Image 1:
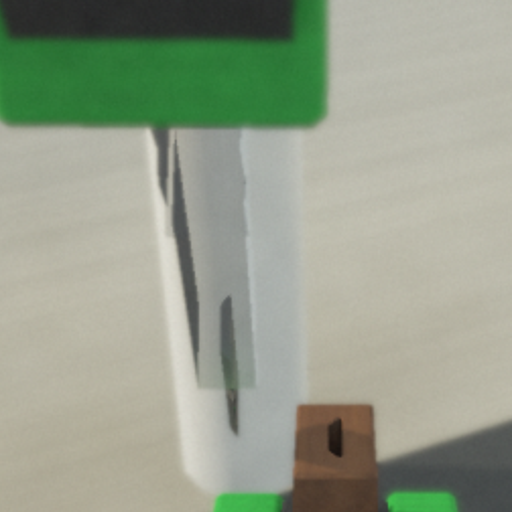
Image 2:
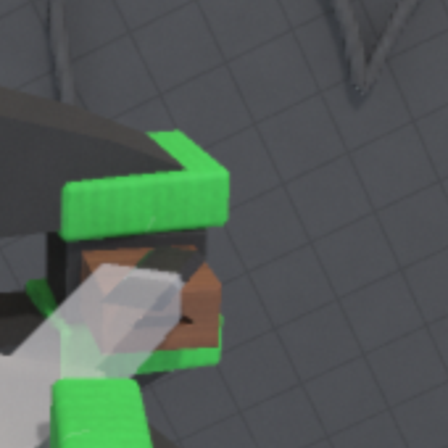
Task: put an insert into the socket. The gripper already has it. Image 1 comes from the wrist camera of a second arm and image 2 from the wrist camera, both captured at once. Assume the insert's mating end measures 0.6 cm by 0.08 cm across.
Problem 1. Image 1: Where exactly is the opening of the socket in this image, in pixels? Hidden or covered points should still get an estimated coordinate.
(335, 436)
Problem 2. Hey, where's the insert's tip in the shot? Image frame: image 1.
(234, 408)
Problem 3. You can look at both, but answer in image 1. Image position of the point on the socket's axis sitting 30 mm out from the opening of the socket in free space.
(335, 87)
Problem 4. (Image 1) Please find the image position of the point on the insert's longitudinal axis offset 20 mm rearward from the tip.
(220, 277)
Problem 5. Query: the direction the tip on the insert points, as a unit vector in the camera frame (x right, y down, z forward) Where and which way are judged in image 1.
[-0.02, 0.50, 0.86]
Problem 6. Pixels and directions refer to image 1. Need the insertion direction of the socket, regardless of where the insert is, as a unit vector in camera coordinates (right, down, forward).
[0.00, 0.89, 0.45]
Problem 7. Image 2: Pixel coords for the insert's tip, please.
(178, 251)
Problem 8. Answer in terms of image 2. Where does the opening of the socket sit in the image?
(162, 321)
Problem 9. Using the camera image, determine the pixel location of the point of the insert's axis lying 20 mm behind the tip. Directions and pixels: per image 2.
(103, 332)
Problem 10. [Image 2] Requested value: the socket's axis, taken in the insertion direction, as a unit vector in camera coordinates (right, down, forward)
[-0.14, -0.35, 0.93]
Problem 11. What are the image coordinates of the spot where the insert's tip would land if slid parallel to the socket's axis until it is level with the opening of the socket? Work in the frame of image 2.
(172, 242)
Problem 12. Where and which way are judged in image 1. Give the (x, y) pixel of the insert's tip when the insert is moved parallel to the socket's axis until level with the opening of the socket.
(235, 432)
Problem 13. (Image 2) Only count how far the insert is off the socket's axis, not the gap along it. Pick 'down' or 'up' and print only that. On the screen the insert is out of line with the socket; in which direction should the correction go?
down
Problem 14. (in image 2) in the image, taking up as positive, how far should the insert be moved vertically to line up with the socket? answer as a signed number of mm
-8.5 mm
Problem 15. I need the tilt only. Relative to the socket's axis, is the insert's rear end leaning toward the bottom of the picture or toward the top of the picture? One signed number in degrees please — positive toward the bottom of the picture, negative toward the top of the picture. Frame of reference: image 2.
1
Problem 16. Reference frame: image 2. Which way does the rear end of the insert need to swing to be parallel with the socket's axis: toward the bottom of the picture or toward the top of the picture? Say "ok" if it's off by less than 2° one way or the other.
ok
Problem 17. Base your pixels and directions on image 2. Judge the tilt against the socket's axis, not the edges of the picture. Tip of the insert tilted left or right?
Right
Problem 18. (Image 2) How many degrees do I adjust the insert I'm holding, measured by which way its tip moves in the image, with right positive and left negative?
-33°
